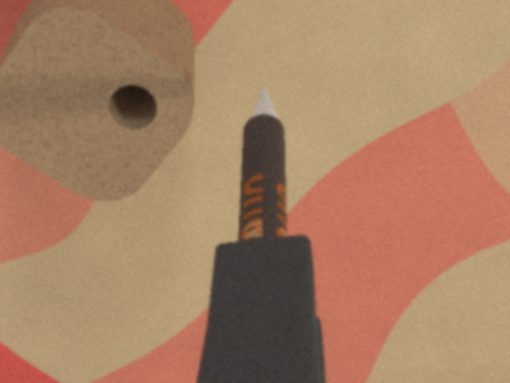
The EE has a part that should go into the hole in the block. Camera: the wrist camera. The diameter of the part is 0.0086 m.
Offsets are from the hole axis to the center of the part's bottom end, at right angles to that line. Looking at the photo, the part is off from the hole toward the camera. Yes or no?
Yes

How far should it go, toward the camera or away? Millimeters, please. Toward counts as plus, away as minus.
-6.4 mm

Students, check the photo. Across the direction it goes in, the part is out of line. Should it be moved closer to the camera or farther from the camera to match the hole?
Farther

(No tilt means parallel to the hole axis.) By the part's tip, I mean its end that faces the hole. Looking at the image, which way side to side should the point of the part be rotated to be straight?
Left

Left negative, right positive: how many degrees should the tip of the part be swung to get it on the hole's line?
-3°

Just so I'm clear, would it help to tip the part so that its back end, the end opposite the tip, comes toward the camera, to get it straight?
Yes

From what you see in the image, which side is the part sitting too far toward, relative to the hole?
The right
